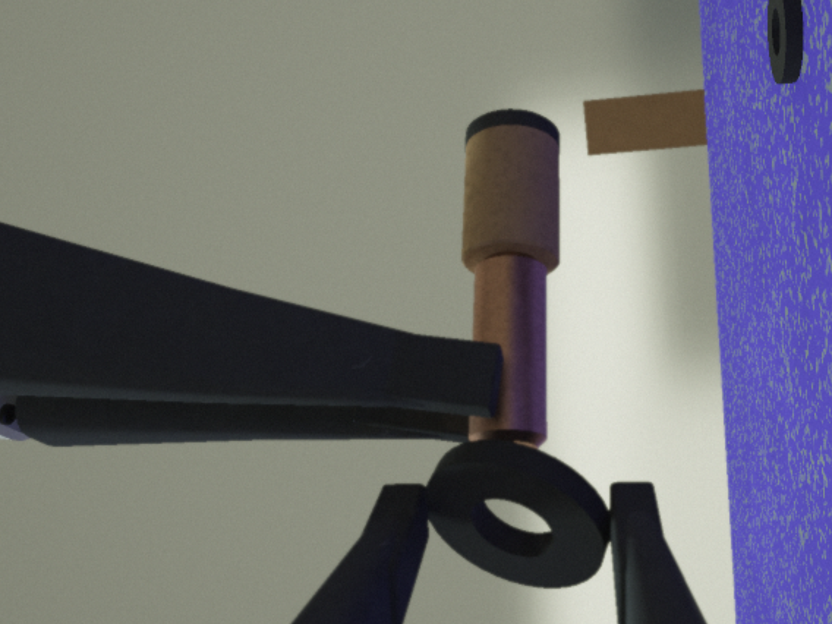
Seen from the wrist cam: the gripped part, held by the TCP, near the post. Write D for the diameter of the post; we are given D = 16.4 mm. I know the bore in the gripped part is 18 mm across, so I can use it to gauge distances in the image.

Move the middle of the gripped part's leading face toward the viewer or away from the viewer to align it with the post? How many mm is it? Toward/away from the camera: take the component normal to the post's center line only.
5.7 mm toward

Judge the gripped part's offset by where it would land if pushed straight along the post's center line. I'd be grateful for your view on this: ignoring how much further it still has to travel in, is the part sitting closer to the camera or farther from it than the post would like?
farther

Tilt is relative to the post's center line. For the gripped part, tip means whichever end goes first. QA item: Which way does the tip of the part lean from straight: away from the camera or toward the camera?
The tip leans 26.5° away from the camera.

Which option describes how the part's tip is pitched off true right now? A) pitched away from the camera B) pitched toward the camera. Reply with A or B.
A

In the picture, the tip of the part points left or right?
right

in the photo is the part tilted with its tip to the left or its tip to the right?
right

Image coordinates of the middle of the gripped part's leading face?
(522, 504)

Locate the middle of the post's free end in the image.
(508, 448)

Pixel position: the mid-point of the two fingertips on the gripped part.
(518, 511)

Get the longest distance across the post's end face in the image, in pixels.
59

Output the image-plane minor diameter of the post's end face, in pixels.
14

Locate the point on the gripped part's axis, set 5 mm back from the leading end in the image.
(514, 523)

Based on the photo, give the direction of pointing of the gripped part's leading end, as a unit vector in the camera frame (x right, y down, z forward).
[0.31, -0.61, 0.73]

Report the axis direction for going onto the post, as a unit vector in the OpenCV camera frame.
[-0.01, -0.92, 0.39]

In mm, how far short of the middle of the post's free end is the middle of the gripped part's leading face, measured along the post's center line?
10.5 mm

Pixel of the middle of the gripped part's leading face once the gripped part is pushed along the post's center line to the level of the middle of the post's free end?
(522, 454)

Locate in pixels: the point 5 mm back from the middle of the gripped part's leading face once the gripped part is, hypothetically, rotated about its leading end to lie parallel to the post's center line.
(522, 528)

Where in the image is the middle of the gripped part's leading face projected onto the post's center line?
(507, 499)

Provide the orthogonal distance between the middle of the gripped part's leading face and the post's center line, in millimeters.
6.5
